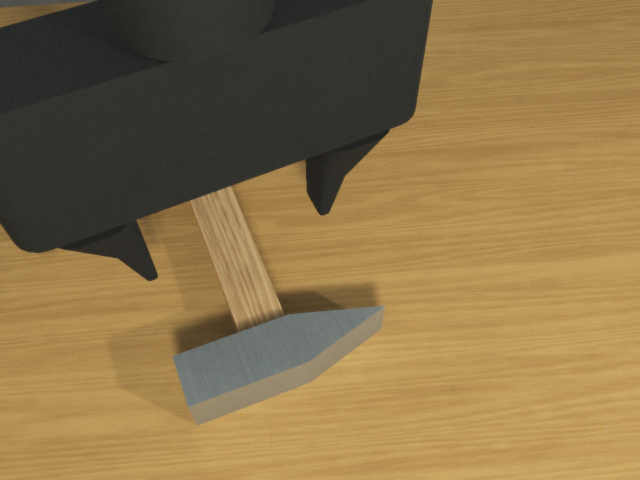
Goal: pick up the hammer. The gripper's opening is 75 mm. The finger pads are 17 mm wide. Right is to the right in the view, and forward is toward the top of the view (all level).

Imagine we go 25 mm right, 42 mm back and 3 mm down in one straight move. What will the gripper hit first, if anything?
Nothing
